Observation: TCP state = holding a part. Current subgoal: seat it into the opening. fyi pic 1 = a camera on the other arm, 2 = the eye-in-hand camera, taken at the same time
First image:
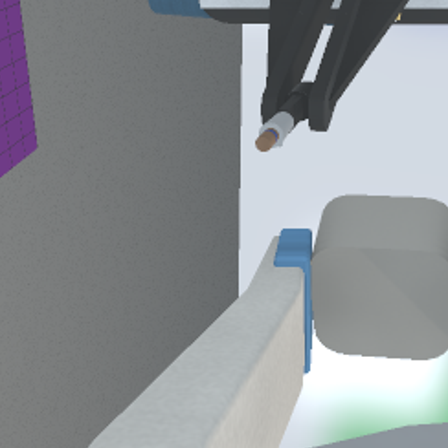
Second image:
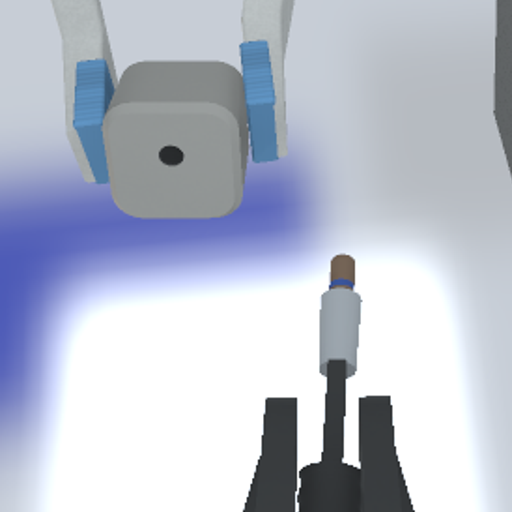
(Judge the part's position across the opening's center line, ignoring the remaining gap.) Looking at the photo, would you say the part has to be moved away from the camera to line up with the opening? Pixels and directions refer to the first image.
No
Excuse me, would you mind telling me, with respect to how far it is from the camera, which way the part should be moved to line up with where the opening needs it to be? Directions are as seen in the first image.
Nearer the camera
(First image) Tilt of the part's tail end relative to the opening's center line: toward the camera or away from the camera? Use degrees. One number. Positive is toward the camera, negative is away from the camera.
-12
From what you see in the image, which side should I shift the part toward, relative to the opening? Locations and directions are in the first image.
The right
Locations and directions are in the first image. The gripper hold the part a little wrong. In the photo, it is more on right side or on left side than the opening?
Left side
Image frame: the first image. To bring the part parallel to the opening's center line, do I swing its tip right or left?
Right
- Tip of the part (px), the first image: (263, 144)
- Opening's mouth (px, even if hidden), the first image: (389, 236)
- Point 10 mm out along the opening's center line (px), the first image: (393, 205)
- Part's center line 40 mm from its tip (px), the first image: (306, 97)
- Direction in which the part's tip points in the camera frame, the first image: [-0.21, 0.39, -0.90]
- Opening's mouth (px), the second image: (171, 155)
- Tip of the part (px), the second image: (343, 261)
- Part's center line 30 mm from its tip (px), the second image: (332, 466)
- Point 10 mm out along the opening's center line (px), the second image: (161, 191)
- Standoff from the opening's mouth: 28.9 mm
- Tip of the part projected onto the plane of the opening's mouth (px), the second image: (340, 148)
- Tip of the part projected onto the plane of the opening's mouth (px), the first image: (230, 223)
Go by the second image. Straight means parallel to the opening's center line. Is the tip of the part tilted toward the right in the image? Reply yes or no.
yes
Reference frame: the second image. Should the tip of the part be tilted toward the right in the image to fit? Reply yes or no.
no
